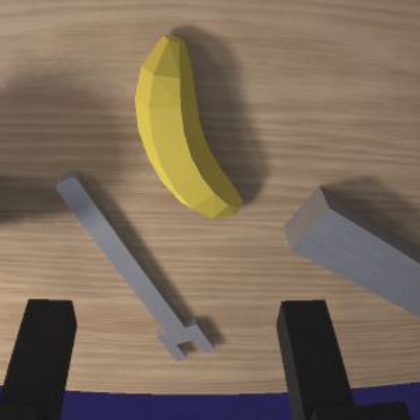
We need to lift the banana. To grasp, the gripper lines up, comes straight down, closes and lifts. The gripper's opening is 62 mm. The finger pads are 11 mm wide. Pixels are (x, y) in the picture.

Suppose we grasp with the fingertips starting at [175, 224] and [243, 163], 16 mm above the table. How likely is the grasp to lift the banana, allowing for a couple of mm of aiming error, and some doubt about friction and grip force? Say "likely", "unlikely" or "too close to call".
too close to call
